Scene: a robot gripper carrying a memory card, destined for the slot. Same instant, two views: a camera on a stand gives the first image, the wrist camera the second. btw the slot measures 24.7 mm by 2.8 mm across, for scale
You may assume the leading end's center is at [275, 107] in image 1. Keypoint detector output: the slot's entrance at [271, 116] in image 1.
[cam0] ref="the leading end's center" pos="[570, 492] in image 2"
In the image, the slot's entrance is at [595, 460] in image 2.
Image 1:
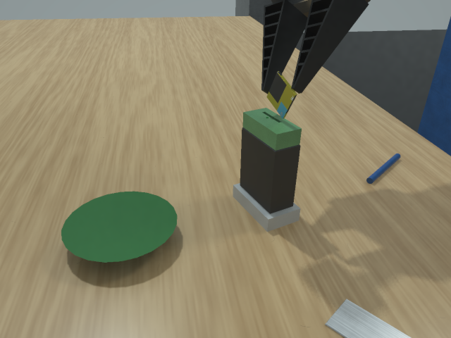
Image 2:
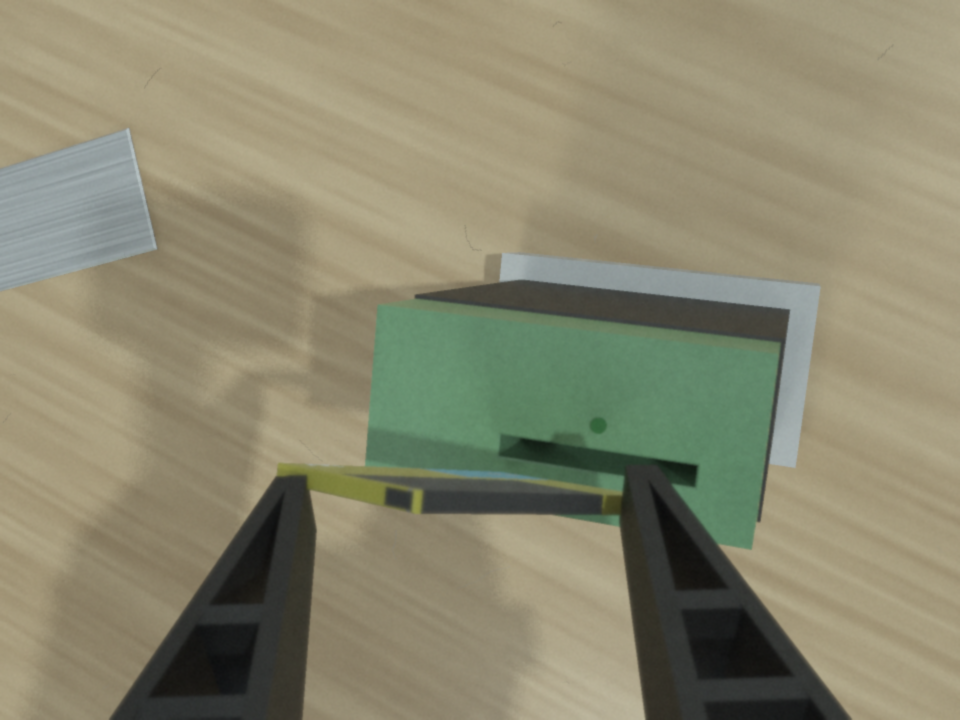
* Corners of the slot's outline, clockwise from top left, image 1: [262, 112], [265, 111], [281, 121], [278, 122]
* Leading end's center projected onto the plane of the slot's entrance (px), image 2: [584, 476]
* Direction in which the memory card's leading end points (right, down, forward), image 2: [0.75, 0.10, 0.65]
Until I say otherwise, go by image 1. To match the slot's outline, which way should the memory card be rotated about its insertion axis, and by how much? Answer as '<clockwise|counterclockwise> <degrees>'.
clockwise 6.1
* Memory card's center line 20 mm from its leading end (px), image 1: [282, 92]
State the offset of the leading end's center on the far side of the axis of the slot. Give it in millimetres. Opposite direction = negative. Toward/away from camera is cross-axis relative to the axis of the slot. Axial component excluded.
0
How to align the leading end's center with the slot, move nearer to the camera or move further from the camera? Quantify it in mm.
0 mm
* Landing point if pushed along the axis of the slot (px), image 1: [274, 116]
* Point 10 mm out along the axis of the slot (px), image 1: [272, 105]
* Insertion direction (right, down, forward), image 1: [-0.01, 0.86, 0.50]
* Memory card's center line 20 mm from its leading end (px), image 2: [435, 488]
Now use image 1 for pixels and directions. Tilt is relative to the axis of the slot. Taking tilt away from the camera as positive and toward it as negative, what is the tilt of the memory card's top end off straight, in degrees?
-31.9°
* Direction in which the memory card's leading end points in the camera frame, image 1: [-0.16, 0.44, 0.88]
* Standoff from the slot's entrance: 8 mm
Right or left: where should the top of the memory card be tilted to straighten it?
left
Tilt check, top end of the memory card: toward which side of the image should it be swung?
Left
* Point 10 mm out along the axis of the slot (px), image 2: [578, 478]
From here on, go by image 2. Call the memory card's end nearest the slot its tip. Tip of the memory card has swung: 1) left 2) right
2
